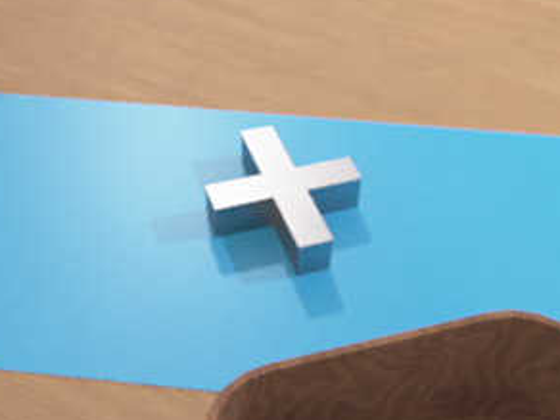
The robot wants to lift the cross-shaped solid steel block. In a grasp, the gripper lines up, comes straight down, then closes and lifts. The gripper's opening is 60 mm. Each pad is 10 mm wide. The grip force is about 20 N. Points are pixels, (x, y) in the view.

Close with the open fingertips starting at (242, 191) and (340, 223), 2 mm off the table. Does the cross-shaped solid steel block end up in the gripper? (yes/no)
yes
